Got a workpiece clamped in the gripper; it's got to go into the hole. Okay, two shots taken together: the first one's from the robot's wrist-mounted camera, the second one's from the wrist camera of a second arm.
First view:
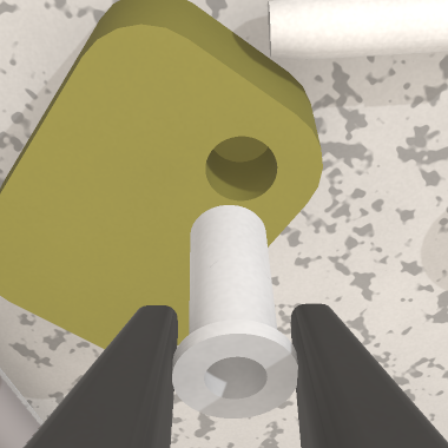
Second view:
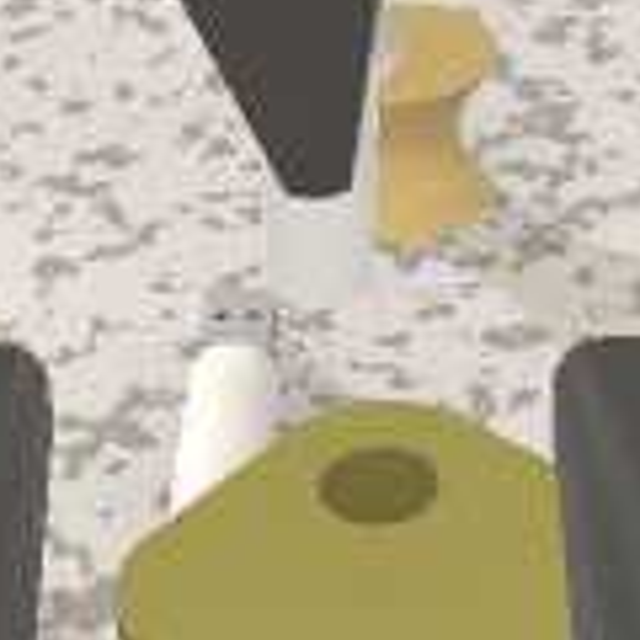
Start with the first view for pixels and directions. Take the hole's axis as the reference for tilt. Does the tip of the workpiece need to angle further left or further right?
Further right
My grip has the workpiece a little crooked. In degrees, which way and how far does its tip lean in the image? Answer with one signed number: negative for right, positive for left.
2°
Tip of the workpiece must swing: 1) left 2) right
2
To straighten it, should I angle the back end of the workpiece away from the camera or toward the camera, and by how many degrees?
Toward the camera, 5 degrees
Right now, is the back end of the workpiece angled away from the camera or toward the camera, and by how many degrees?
Away from the camera, 5 degrees
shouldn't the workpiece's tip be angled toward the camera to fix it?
no
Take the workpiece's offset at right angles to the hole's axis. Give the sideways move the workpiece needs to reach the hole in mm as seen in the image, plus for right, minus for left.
+2.1 mm
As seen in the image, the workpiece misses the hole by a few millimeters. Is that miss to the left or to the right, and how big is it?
To the left, 2.1 mm
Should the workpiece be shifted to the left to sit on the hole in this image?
No
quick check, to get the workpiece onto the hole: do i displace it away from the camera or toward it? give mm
away from the camera, 4.0 mm
